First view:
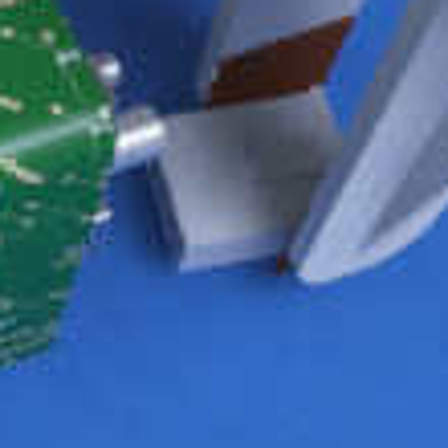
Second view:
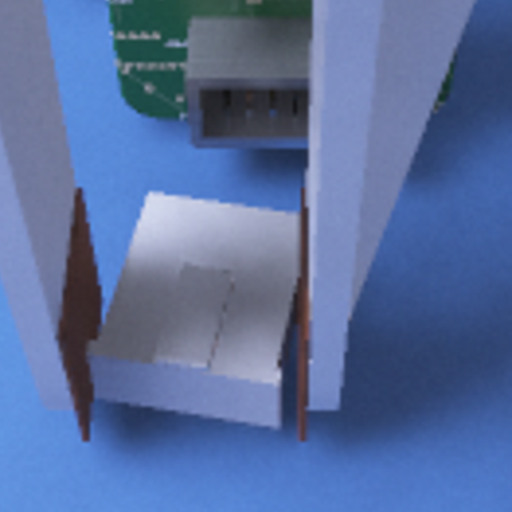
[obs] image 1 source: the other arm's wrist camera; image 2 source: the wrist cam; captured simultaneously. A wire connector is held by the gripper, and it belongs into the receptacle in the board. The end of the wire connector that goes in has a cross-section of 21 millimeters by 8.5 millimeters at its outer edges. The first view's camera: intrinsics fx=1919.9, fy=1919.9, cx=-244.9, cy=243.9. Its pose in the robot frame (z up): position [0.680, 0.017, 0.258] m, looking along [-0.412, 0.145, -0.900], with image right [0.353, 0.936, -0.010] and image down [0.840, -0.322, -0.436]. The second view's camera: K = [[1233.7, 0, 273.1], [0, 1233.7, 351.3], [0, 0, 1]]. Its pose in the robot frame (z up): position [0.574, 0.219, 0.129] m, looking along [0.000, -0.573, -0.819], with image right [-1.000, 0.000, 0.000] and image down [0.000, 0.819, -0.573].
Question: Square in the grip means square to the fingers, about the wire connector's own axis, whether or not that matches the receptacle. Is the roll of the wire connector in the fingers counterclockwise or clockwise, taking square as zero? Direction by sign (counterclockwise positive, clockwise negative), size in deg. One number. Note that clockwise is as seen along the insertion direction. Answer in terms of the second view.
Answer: 0
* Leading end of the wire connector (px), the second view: (231, 225)
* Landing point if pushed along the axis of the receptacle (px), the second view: (233, 151)
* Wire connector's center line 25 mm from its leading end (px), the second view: (186, 382)
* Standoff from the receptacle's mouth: 13.1 mm
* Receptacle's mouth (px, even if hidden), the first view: (68, 163)
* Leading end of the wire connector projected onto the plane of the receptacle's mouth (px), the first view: (81, 224)
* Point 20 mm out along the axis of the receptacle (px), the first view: (193, 119)
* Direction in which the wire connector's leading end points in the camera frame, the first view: [-0.99, 0.16, -0.05]
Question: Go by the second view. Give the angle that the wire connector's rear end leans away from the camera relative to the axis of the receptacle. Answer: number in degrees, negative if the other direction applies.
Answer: -1
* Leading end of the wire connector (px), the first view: (162, 195)
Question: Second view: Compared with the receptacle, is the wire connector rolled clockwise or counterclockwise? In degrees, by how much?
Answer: 0°
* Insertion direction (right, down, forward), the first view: [-0.94, 0.32, -0.15]
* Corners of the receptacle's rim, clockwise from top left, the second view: (198, 87), (369, 87), (365, 139), (202, 139)
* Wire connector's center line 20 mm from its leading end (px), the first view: (295, 173)
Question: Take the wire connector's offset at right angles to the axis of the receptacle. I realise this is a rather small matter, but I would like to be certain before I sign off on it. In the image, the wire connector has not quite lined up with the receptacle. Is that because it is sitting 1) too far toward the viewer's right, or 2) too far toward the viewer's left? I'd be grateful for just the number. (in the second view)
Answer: 2
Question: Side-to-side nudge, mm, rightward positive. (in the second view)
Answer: 6.7 mm
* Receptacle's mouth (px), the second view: (284, 113)
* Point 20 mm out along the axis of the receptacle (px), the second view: (284, 231)
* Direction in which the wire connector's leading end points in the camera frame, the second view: [0.19, -0.79, 0.58]
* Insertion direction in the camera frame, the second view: [0.00, -0.82, 0.57]
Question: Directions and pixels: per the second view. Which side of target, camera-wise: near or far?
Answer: Far.
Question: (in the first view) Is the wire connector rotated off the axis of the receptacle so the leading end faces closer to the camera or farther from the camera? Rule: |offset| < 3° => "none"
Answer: Farther
